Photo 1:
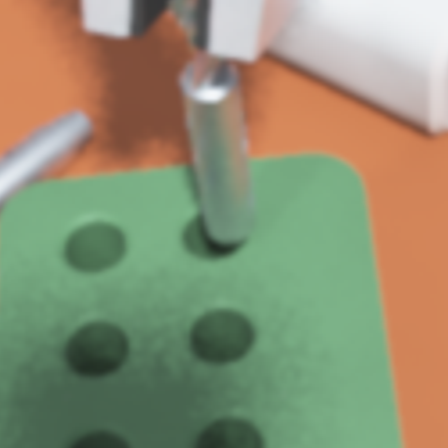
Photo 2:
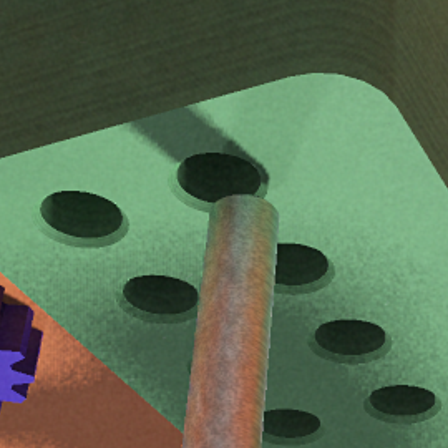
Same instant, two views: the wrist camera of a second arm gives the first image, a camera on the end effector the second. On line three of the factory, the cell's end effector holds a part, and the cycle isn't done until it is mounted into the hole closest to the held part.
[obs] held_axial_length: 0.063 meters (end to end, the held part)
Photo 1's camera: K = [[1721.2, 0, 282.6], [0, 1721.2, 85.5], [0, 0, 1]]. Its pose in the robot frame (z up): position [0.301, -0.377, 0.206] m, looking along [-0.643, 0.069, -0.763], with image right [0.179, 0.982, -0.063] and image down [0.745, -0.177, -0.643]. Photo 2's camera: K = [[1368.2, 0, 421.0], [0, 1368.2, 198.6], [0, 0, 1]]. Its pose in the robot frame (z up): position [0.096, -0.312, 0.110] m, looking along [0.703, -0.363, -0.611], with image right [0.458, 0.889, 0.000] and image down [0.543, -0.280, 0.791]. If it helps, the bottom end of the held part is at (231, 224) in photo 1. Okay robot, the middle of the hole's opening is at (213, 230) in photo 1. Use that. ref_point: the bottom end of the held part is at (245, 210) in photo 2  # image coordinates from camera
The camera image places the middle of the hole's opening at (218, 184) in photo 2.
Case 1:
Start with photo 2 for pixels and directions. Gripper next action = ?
Move the part 2.7 mm to the left. Then guide it straight in.
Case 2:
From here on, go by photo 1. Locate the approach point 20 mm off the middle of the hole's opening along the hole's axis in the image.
(197, 129)
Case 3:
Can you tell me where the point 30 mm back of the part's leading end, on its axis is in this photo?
(207, 64)
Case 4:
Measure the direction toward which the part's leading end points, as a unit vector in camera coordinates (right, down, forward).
[0.06, 0.64, 0.76]
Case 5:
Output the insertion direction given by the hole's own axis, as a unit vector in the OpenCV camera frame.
[0.06, 0.64, 0.76]
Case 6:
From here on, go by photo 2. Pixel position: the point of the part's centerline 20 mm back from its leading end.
(226, 404)
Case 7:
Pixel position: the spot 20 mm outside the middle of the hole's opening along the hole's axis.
(196, 373)
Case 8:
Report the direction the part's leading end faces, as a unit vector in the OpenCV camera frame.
[0.00, -0.79, 0.61]
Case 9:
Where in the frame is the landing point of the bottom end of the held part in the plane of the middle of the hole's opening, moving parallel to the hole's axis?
(247, 187)
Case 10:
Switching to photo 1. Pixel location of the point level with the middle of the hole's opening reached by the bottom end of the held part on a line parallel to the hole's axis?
(233, 237)
